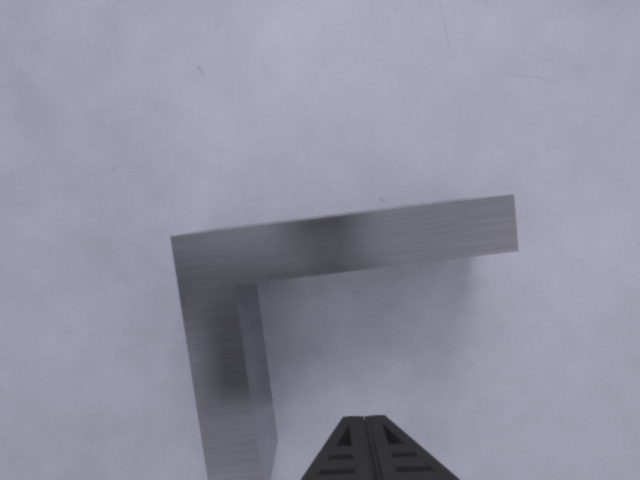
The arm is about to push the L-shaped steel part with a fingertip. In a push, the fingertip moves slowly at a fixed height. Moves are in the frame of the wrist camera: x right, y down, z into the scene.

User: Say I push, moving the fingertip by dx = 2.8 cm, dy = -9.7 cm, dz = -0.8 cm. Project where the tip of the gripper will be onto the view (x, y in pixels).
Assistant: (468, 95)

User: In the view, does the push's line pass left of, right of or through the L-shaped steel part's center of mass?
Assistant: Right of it

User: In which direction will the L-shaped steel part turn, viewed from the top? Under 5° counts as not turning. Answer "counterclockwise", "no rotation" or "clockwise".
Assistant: counterclockwise
